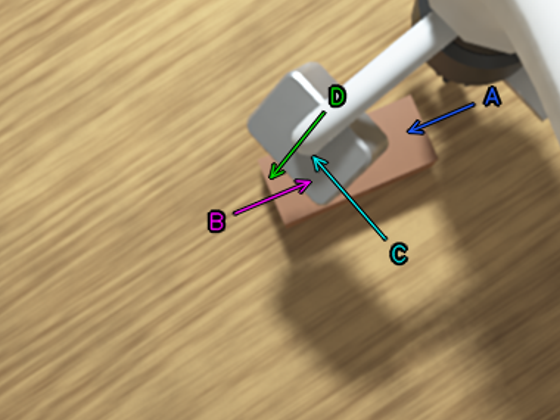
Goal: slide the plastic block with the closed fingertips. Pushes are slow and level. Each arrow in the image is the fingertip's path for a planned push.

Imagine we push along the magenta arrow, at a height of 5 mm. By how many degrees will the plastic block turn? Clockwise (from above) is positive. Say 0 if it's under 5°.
0

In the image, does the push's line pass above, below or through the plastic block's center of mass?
Through it
